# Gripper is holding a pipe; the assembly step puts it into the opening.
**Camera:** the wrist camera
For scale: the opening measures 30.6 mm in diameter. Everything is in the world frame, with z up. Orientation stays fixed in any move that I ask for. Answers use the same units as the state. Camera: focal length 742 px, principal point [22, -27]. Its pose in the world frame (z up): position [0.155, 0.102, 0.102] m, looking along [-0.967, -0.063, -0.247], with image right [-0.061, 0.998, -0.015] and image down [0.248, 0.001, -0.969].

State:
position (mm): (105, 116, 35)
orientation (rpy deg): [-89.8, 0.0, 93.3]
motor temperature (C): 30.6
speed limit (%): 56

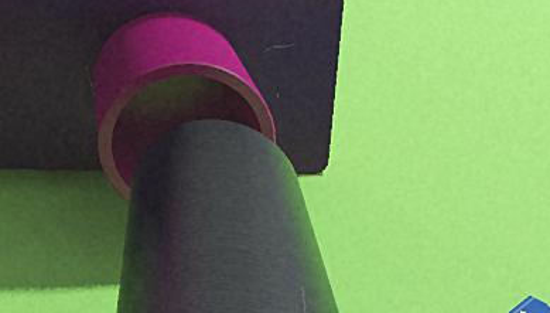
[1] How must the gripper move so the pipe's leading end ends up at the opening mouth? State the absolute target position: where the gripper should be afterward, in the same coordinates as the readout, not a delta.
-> (78, 116, 31)
